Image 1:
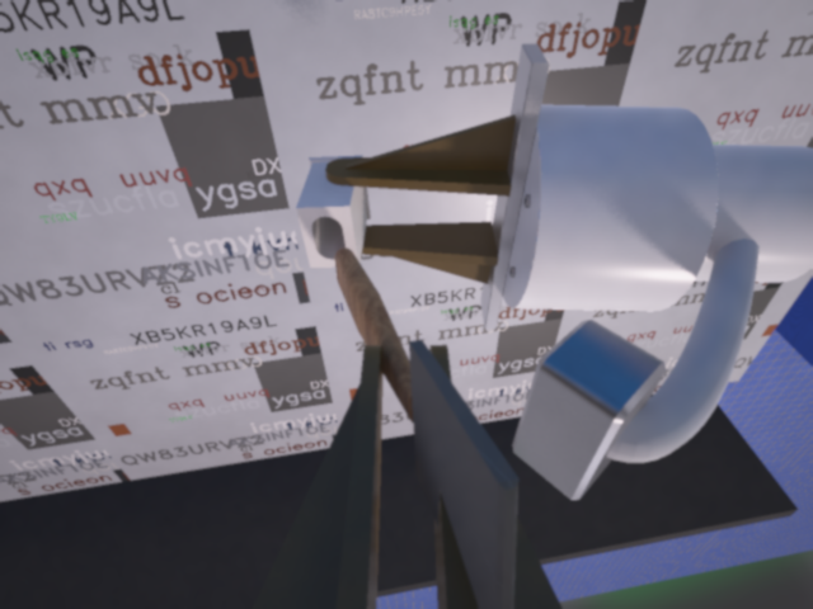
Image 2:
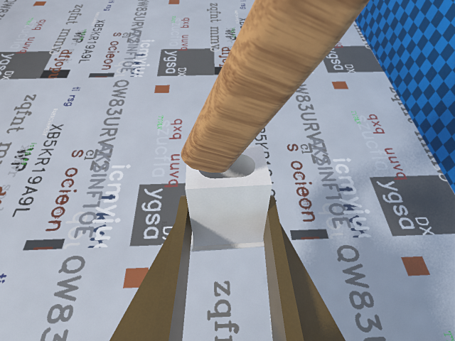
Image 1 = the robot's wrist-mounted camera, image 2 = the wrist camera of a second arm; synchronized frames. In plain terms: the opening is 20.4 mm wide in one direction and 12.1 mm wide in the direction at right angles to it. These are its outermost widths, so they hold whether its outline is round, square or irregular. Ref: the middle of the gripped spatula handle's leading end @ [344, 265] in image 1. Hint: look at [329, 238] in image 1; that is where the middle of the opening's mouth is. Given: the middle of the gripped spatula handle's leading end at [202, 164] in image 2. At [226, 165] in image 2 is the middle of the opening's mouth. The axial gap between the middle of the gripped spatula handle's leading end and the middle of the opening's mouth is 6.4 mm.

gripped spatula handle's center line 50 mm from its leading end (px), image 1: [366, 309]
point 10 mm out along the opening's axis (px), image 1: [325, 254]
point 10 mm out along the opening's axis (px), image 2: [226, 143]
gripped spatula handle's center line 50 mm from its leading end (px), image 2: [290, 33]
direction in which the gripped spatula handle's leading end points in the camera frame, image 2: [-0.38, 0.44, 0.81]
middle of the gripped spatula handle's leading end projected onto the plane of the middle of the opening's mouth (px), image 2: [203, 178]
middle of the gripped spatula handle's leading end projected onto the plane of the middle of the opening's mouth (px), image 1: [346, 255]
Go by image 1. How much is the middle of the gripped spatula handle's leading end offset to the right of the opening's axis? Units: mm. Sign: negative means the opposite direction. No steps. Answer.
8
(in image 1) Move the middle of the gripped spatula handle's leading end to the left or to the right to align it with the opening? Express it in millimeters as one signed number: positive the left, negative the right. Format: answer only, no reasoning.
8
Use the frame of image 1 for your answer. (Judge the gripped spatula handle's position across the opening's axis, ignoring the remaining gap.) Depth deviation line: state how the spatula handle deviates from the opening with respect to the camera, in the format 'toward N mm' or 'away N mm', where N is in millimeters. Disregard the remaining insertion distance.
away 6 mm
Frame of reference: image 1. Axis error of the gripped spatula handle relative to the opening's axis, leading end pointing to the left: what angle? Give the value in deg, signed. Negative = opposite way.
10
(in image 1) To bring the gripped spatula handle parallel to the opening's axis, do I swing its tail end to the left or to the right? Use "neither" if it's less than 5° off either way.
left
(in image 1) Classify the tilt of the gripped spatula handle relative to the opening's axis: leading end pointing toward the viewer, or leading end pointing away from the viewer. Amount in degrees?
away, 26°
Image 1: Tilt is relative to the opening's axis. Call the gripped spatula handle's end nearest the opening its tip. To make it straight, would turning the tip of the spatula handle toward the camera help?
Yes
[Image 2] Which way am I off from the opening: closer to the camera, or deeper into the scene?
Closer to the camera.
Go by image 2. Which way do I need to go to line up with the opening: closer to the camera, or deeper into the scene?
Deeper into the scene.
